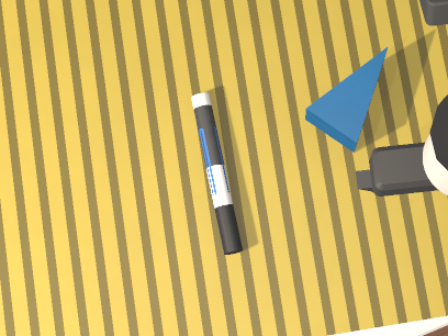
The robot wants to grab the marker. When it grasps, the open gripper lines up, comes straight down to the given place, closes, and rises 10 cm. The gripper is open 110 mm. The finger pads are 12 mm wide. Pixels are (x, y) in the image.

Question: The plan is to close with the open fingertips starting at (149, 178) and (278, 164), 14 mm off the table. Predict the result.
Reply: It slips out of the fingers as they lift.
